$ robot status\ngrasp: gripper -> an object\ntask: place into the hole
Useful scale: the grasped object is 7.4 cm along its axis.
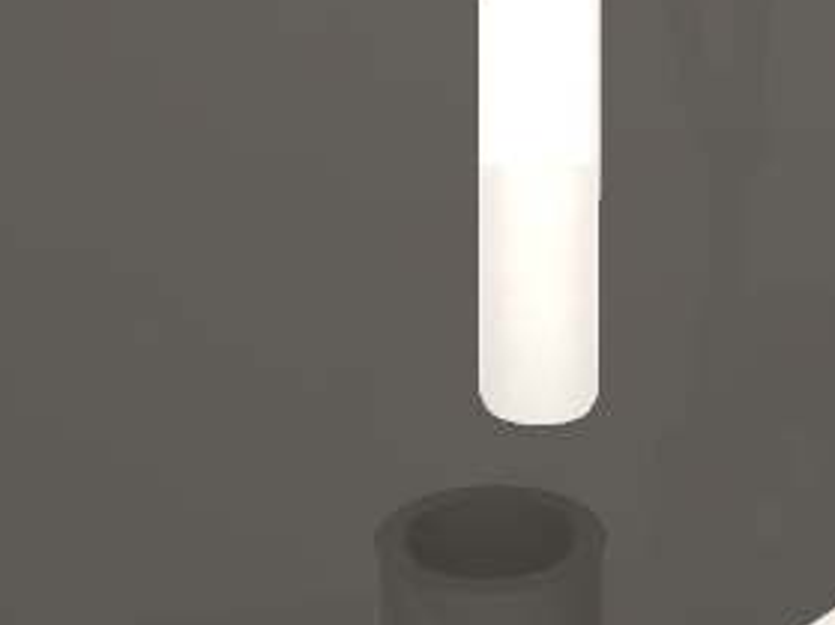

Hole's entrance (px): [490, 536]
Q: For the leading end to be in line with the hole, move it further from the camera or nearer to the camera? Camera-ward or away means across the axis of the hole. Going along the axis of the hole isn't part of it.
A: Nearer
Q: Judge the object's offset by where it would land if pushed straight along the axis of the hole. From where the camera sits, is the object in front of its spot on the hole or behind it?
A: behind
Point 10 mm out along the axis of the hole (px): [487, 406]
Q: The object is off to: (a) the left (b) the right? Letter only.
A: b
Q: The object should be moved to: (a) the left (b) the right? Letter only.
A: a
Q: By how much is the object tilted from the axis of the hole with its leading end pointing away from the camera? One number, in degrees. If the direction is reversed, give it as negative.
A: 2
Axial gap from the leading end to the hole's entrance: 4.9 mm
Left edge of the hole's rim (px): [403, 537]
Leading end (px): [538, 402]
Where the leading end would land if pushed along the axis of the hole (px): [539, 460]
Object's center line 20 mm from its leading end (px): [539, 164]
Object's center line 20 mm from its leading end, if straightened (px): [534, 162]
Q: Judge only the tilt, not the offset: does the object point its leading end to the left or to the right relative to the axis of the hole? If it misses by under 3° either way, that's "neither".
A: neither
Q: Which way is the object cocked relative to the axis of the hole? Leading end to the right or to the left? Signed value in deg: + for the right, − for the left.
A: -1
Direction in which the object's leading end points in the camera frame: [0.00, 0.99, 0.15]
